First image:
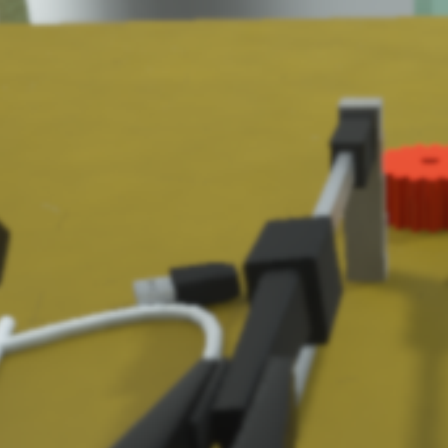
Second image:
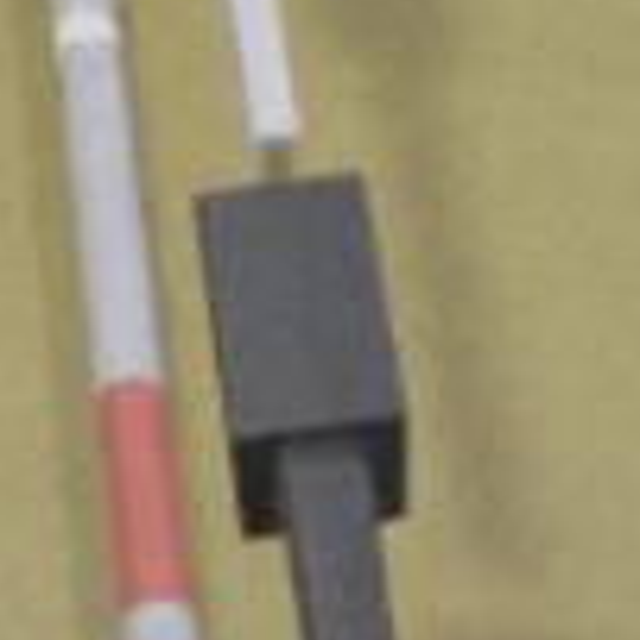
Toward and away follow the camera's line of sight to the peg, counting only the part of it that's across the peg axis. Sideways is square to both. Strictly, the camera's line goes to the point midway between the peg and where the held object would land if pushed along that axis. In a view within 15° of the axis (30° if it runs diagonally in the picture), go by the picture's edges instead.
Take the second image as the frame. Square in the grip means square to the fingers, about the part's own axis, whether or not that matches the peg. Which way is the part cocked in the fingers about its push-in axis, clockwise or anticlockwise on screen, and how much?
anticlockwise, 5°

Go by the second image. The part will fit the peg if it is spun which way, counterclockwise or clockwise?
clockwise

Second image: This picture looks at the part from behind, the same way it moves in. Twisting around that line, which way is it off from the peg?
Counterclockwise.

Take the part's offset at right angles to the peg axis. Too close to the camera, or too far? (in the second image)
Too close.

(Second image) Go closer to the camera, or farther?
Farther.
